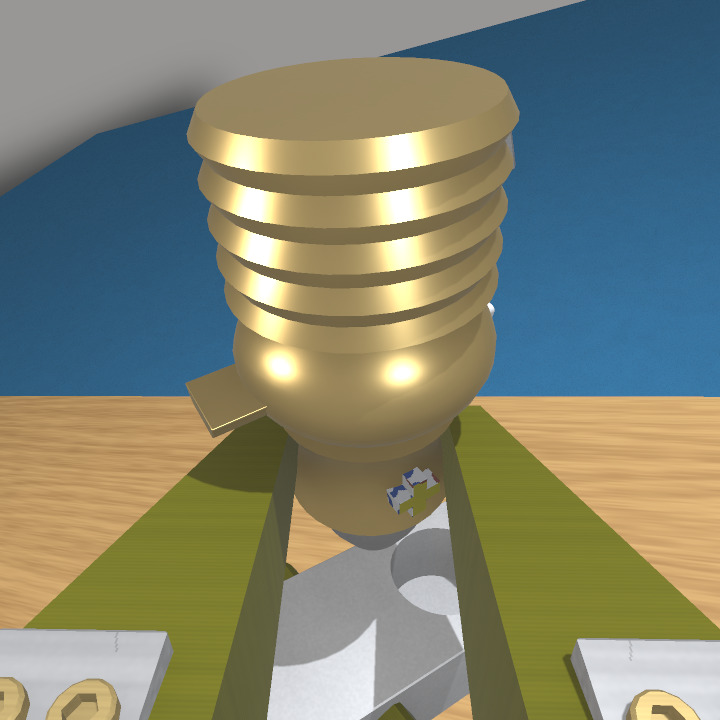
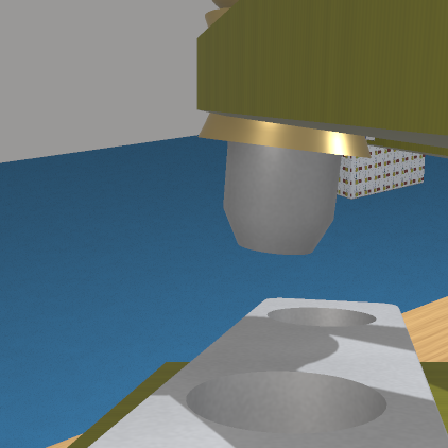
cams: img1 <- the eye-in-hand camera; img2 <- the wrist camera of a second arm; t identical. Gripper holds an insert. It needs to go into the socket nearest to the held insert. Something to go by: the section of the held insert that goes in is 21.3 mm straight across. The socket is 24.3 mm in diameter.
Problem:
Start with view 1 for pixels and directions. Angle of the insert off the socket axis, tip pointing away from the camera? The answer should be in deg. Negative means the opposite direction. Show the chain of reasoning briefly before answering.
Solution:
Tip at (373, 521)
50 mm back along its center line: (363, 341)
If it were straight, that would be at (374, 320)
The difference has a component of 19.0 px nearer to the camera
At about 2.89 px/mm, that's 19.0 / 2.89 = 6.6 mm
Its back end leans asin(6.6 / 50) = 8° that way, so its tip points further from the camera
Answer: 8
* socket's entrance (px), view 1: (441, 568)
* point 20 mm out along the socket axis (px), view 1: (448, 508)
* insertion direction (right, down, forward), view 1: [0.02, 0.84, 0.54]
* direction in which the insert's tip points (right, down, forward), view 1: [0.06, 0.77, 0.64]
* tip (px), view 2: (275, 247)
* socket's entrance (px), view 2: (321, 316)
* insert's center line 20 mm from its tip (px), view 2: (286, 140)
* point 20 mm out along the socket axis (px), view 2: (325, 224)
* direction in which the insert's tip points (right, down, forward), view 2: [-0.12, 0.95, 0.29]
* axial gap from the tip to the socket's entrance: 15.5 mm
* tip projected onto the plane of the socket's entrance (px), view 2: (273, 324)
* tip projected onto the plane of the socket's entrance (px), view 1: (373, 566)

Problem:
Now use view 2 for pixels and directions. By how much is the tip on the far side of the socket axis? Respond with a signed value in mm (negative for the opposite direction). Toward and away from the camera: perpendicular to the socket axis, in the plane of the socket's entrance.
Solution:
-12.6
